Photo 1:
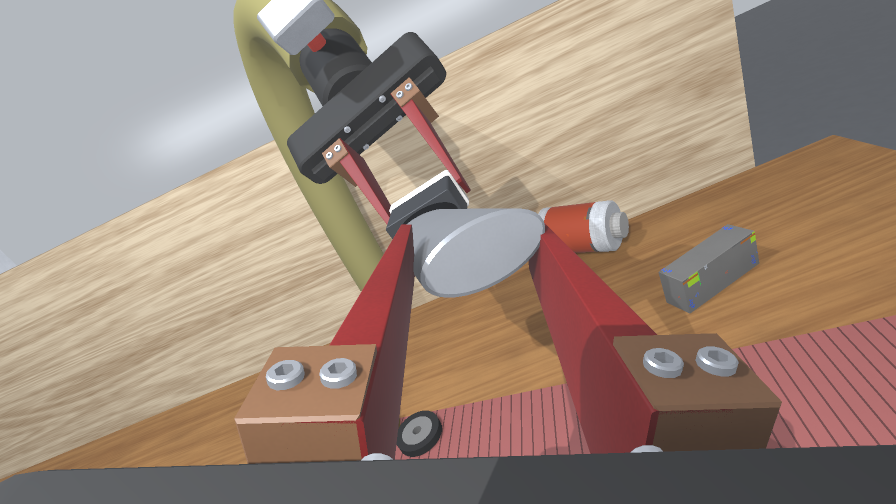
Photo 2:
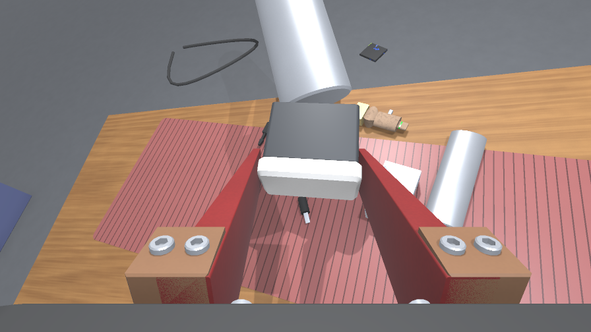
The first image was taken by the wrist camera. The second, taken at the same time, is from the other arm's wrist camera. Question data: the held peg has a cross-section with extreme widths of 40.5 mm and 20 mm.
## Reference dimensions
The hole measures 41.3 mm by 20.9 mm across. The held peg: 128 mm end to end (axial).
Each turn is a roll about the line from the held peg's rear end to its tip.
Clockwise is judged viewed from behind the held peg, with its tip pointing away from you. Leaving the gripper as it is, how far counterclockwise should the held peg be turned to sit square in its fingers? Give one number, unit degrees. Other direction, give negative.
-25

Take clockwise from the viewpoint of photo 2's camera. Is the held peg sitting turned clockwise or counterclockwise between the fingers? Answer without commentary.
Clockwise

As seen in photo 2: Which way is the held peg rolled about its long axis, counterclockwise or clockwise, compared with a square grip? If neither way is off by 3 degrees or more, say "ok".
Clockwise

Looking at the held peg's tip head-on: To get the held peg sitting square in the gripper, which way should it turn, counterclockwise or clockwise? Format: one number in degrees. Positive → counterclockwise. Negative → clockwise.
25

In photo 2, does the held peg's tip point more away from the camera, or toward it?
Toward
